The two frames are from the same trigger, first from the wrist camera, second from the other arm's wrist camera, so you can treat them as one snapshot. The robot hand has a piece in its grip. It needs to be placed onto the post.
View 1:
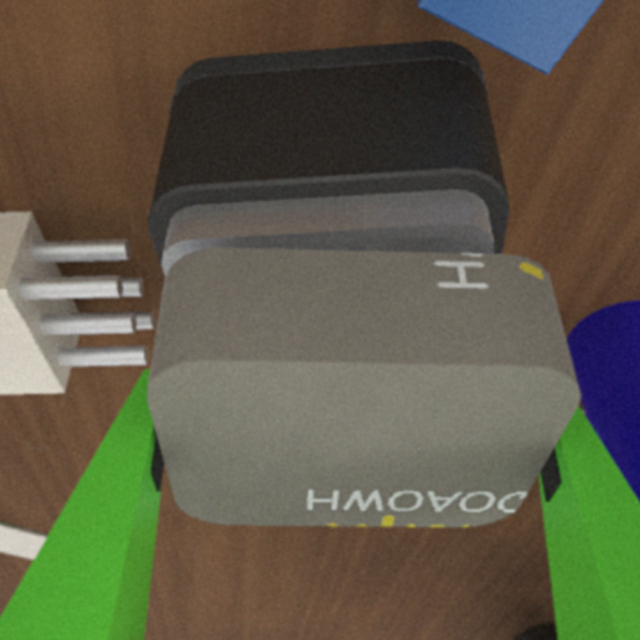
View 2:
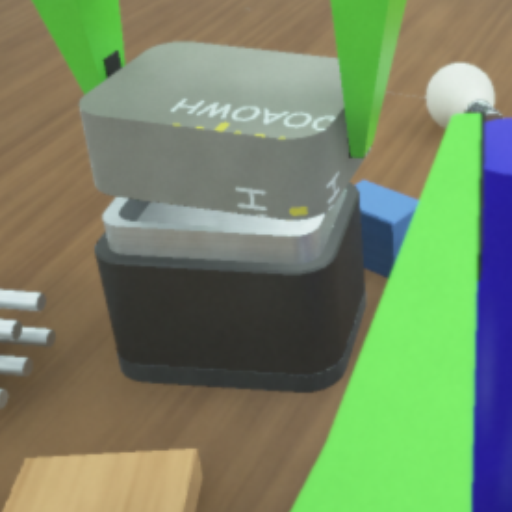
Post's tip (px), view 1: [331, 321]
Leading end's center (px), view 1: [351, 354]
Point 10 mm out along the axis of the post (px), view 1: [331, 364]
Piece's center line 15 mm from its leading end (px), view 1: [354, 425]
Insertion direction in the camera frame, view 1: [0.01, -0.84, 0.55]
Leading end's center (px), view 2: [239, 162]
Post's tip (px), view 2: [229, 189]
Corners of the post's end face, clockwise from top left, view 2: [156, 147], [349, 157], [314, 237], [94, 224]
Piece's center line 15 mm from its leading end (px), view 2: [233, 109]
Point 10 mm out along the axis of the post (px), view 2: [225, 154]
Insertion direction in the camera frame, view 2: [-0.02, 0.86, 0.51]
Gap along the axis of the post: 7.9 mm
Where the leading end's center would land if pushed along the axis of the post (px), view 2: [243, 189]
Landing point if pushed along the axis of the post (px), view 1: [351, 320]
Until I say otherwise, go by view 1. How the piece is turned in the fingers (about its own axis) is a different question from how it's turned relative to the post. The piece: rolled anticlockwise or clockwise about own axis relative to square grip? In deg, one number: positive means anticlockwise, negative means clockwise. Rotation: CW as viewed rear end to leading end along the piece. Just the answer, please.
0
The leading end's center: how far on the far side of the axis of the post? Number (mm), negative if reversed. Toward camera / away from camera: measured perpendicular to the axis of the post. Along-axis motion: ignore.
-0.2
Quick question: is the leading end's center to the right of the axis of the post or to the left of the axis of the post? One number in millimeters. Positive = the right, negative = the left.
3.5
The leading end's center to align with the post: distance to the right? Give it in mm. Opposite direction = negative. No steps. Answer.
-3.5
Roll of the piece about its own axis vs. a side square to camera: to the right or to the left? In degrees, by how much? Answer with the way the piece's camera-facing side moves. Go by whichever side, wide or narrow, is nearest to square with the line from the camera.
6° right
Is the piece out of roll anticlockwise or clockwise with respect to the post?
Clockwise
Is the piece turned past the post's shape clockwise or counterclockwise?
clockwise
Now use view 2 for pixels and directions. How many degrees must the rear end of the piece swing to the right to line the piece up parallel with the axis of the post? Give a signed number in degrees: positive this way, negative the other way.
-1
